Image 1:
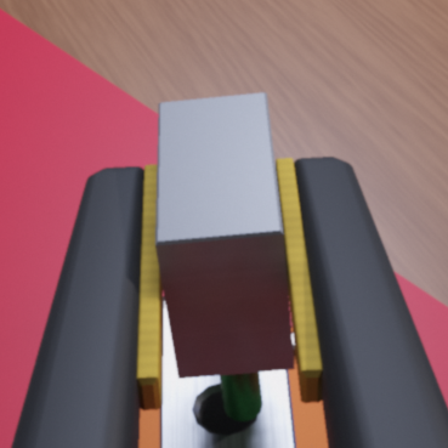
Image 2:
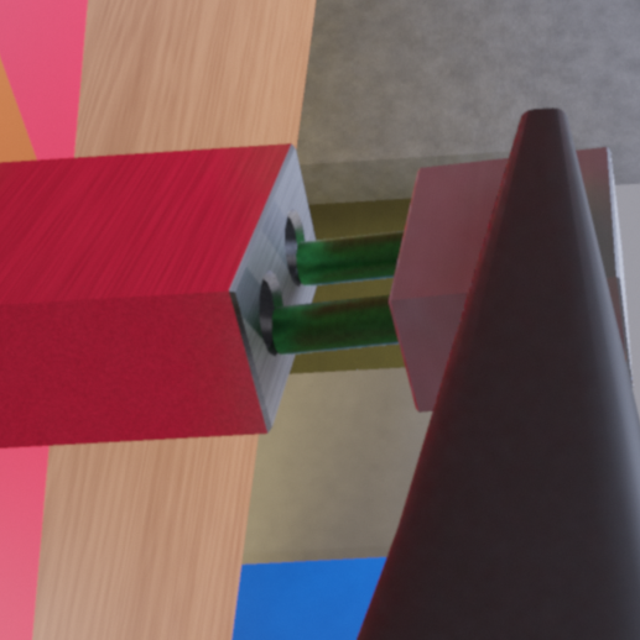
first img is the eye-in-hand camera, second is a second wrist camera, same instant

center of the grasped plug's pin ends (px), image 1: (241, 367)
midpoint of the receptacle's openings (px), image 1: (224, 370)
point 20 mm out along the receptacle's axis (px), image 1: (217, 253)
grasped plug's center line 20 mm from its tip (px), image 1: (226, 251)
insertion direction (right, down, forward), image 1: [0.05, 0.83, 0.56]
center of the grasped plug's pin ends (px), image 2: (291, 296)
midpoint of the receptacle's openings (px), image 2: (284, 279)
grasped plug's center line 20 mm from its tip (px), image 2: (486, 275)
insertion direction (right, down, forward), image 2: [-1.00, 0.06, 0.04]
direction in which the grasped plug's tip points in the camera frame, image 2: [-0.99, 0.10, 0.07]
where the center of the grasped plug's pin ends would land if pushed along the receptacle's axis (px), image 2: (288, 296)
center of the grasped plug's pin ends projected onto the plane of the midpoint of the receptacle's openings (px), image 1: (241, 369)

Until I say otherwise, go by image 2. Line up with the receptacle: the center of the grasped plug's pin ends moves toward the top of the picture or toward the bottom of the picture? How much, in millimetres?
1.8 mm up

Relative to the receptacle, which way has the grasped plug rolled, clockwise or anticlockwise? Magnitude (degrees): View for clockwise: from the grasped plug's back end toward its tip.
0°

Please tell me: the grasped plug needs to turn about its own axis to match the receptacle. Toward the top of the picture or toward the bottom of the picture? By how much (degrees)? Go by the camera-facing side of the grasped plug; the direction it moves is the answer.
0°

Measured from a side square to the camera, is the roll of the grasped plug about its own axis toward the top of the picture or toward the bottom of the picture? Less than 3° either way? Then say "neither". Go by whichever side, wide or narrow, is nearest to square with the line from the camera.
down

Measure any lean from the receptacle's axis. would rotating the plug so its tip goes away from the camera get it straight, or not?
no

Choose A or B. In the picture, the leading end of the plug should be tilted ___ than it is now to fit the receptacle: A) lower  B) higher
B

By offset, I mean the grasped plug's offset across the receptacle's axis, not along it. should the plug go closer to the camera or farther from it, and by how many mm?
closer to the camera, 1.2 mm

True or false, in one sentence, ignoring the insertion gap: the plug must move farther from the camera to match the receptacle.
False, it must not move farther from the camera.
